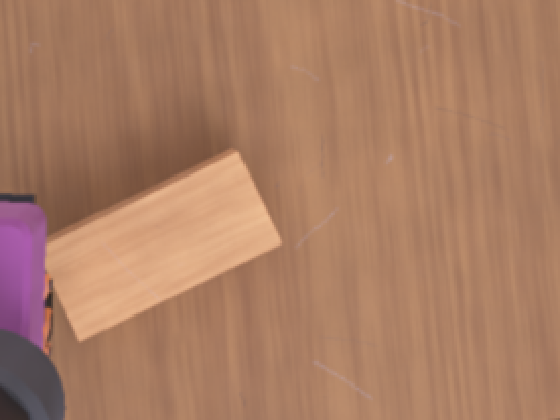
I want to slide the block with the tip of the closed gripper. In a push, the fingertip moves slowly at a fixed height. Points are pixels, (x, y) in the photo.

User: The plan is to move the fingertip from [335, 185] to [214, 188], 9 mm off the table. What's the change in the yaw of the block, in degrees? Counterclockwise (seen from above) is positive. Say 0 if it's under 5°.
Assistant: 9
